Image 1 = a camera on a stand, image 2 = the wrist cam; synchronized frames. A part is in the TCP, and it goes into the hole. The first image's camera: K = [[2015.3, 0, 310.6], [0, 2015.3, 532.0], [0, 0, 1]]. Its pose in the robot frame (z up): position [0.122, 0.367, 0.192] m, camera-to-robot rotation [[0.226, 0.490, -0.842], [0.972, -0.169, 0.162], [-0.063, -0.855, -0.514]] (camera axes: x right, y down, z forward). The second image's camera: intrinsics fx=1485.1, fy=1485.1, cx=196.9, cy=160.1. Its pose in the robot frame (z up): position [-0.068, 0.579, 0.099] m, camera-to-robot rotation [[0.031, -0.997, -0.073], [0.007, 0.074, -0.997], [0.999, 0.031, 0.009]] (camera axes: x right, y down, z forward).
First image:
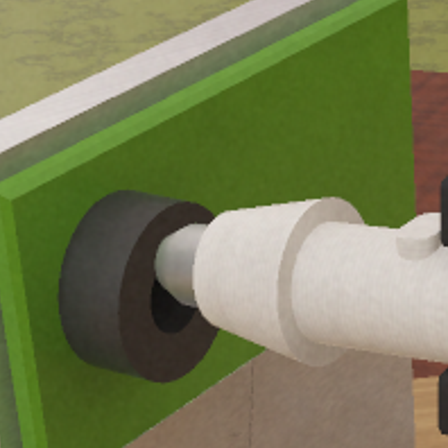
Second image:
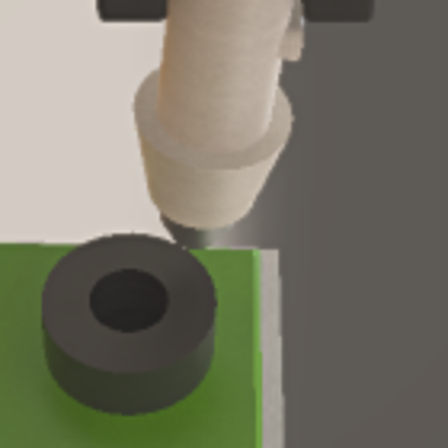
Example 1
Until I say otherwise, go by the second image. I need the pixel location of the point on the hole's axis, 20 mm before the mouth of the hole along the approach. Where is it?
(127, 193)

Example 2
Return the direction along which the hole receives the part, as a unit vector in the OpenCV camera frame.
[-0.03, 0.68, 0.73]

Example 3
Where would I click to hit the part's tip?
(194, 230)

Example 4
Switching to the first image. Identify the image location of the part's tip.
(172, 261)

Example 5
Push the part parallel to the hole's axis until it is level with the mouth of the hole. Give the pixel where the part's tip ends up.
(133, 253)

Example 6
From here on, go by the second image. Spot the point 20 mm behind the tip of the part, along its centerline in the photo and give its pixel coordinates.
(211, 118)

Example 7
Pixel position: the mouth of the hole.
(129, 300)

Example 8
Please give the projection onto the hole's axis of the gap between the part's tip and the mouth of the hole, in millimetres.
5.7

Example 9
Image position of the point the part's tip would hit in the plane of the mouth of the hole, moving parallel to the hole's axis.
(193, 259)

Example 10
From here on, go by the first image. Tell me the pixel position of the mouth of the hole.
(176, 293)

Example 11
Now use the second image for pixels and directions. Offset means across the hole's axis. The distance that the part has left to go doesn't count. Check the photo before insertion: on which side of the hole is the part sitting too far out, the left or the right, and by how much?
The right, 8.0 mm

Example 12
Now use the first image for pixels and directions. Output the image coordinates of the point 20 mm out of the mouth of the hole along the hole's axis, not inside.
(314, 325)

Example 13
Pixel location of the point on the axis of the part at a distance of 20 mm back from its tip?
(316, 281)

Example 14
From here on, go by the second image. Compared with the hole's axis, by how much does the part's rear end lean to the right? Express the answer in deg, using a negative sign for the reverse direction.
4

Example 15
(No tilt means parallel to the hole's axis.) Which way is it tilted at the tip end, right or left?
left

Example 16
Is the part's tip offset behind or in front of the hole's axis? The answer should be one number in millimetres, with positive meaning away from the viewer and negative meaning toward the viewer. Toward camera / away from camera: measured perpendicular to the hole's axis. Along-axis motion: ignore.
6.7

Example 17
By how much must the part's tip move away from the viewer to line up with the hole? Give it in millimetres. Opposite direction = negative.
-6.7

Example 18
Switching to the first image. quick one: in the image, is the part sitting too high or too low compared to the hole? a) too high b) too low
a

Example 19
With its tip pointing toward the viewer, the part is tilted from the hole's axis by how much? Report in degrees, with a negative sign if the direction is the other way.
-2
